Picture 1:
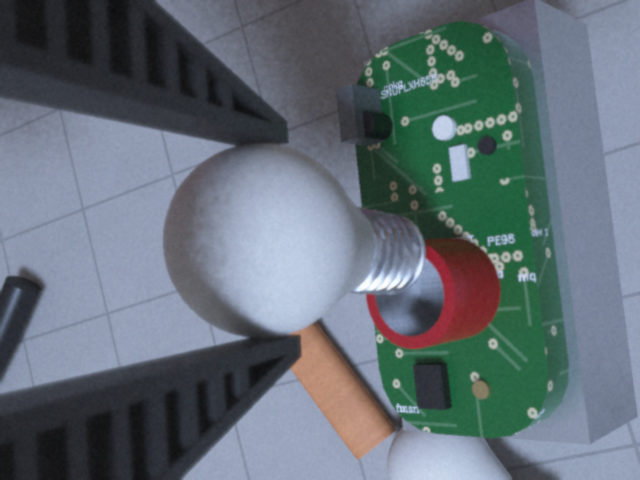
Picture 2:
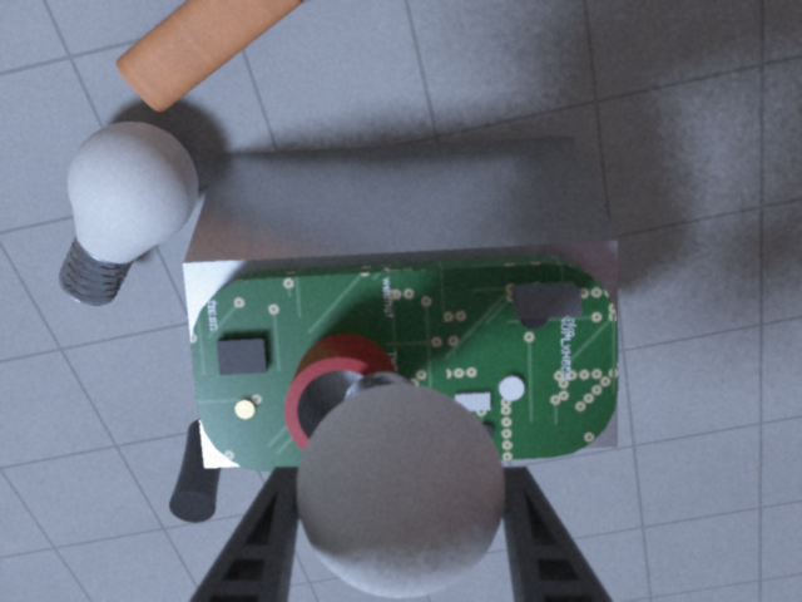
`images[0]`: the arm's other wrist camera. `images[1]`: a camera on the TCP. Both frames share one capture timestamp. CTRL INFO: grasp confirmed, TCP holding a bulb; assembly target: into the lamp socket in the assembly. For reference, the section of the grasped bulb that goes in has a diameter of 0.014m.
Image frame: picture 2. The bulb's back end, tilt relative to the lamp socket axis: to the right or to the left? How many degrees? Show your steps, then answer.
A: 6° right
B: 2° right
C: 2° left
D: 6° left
Leading end at [382, 410]
30 mm back along its center line: [400, 487]
If it were straight, that would be at [377, 488]
The difference has a component of 22.5 px to the right
At about 7.65 px/mm, that's 22.5 / 7.65 = 2.9 mm
Its back end leans asin(2.9 / 30) = 6° that way, so its leading end points to the left
So: A
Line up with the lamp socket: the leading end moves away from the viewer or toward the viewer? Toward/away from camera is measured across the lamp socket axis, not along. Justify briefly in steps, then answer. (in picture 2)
Picture 2: leading end at [382, 410], lamp socket at [340, 412]
Picture 1: leading end at [394, 254], lamp socket at [408, 294]
Let g be the gap along the axis, d the offset away from picture 2's camera, and s the offset to the right in picture 2
s ≈ 6.8 mm
In picture 2 it looks -1.5 mm out along the axis: 0.34 g + 0.94 d - 0.06 s = -1.5
In picture 1 it looks 1.4 mm out along the axis: 0.59 g - 0.79 d - 0.18 s = 1.4
Solving: g = 1.9 mm, d = -1.9 mm
So: Away
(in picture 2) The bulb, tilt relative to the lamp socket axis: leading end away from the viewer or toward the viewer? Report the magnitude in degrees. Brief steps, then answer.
If it were straight, the bulb would be seen about 20° from end-on
It's seen about 20° from end-on
Its back end leans 20 - 20 = 0°
So: 0°
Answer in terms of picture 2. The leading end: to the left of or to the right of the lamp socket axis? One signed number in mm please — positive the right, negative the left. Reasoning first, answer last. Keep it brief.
Leading end at [382, 410], lamp socket at [340, 412]
Gap along the axis ≈ 2.0 mm
Pushed straight in, it lands at [382, 406]
Its miss has a component of 40.9 px to the right
Scale that way ≈ 6.04 px/mm
Offset = 40.9 / 6.04 = 6.8 mm
So: 6.8
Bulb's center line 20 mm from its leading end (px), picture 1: [313, 246]
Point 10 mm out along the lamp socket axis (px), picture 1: [371, 299]
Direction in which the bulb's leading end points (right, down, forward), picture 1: [0.68, 0.08, 0.73]
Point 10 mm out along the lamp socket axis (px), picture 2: [336, 434]
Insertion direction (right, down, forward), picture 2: [0.00, -0.22, 0.98]
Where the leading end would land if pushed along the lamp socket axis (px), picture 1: [400, 254]
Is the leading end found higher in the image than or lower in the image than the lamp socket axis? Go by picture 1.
Higher
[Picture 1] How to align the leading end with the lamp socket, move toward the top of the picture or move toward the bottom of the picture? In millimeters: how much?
Down, 7.0 mm
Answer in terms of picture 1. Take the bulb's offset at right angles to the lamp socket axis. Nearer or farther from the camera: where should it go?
nearer
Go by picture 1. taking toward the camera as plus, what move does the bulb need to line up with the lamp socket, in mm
+0.7 mm
